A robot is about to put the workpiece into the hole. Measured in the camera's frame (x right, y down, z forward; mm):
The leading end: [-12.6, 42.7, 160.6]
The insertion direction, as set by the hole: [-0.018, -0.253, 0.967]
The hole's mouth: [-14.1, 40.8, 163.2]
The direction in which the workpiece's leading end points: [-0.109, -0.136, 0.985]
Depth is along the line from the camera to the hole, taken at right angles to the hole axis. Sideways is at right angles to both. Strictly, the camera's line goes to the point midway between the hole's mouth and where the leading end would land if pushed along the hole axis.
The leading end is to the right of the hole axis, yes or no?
yes

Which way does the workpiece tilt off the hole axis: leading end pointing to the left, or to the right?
left

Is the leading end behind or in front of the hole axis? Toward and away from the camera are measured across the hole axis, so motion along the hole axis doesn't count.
behind

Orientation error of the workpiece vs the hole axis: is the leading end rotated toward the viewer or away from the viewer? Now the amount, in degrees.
7 deg away
